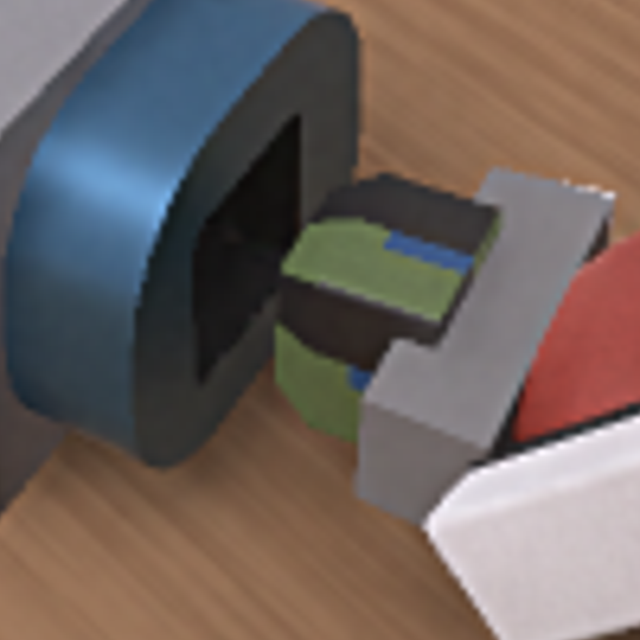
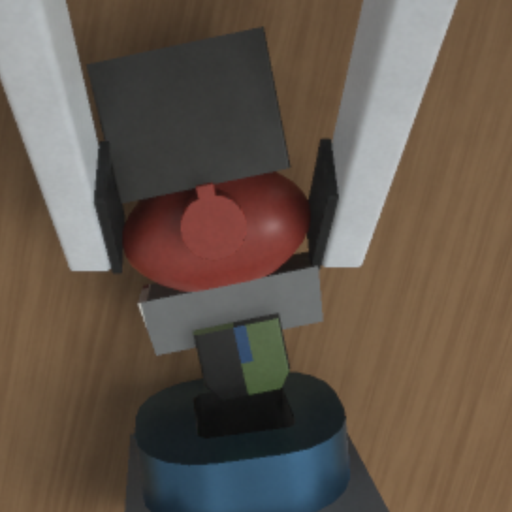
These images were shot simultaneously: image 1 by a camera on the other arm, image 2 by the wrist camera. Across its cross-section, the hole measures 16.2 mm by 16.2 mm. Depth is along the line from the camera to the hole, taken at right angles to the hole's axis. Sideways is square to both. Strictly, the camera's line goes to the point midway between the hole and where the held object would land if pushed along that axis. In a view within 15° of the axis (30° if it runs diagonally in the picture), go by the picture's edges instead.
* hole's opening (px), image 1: (248, 249)
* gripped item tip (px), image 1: (303, 283)
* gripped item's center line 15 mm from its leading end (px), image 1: (496, 348)
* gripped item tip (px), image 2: (249, 380)
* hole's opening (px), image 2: (242, 409)
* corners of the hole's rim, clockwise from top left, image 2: (193, 395), (280, 383), (296, 425), (198, 438)
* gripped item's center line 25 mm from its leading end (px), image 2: (219, 242)
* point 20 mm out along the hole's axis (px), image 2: (231, 300)
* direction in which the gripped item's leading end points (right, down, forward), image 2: [0.20, 0.96, 0.20]
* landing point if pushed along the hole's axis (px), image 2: (252, 410)
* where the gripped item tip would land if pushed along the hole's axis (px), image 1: (237, 255)

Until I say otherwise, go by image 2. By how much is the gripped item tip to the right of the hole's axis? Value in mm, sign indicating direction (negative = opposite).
1.8

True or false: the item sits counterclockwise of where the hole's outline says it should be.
False.

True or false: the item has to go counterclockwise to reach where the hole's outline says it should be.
True.

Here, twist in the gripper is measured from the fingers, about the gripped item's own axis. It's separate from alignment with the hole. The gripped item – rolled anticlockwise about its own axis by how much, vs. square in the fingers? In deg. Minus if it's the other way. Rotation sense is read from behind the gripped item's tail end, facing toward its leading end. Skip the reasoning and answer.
0

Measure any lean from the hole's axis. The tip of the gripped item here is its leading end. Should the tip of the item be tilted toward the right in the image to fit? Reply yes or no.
no

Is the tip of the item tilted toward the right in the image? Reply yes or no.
yes

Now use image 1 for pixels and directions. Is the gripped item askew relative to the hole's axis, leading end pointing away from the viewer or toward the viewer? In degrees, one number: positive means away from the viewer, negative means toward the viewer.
-5
